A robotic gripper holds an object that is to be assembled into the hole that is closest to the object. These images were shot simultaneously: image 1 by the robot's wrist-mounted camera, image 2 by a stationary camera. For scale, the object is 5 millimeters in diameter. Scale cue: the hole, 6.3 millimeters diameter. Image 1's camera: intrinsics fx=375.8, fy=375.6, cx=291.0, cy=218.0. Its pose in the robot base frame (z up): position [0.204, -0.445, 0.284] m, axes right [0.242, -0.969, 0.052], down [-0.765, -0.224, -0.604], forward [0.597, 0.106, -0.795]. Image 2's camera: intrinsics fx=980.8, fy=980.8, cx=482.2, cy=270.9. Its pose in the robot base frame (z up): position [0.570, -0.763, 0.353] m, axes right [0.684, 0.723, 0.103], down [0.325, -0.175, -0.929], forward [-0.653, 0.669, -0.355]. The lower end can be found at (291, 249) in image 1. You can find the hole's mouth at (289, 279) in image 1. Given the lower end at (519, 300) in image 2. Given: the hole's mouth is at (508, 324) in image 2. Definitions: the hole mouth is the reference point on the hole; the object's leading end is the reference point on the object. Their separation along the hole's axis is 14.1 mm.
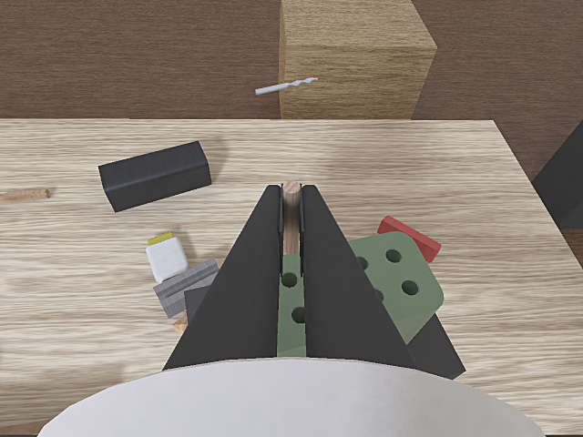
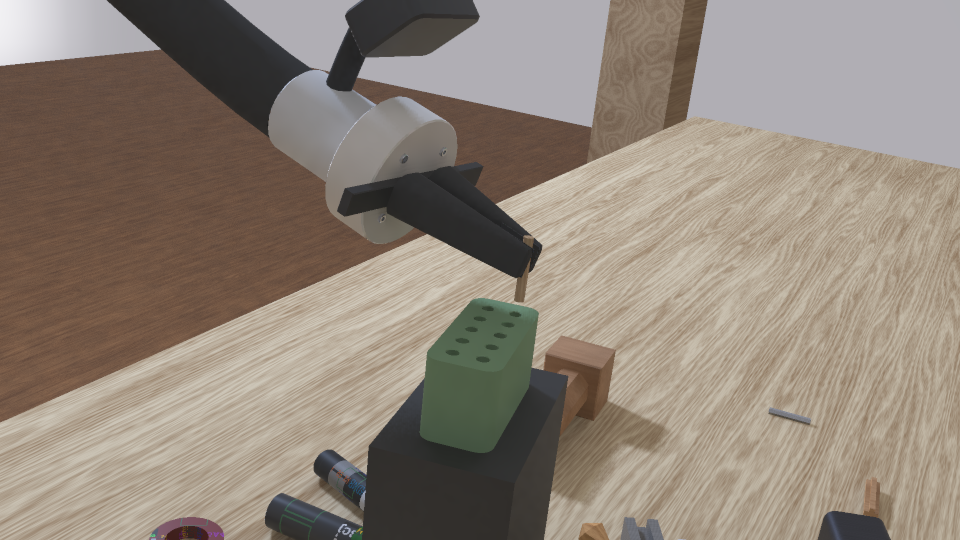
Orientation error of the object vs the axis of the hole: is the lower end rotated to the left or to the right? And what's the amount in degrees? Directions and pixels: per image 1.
3° right

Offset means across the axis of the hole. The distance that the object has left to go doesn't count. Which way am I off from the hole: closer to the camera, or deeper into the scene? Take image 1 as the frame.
Deeper into the scene.

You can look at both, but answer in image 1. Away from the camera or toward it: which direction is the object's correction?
Toward the camera.
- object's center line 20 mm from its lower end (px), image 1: (291, 214)
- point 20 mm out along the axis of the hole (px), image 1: (292, 250)
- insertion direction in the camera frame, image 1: [-0.05, 0.60, 0.79]
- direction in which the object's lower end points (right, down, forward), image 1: [0.00, 0.61, 0.80]
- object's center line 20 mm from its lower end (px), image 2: (525, 262)
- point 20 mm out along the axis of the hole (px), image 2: (512, 286)
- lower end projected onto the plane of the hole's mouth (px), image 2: (515, 327)
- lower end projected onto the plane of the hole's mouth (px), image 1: (289, 268)
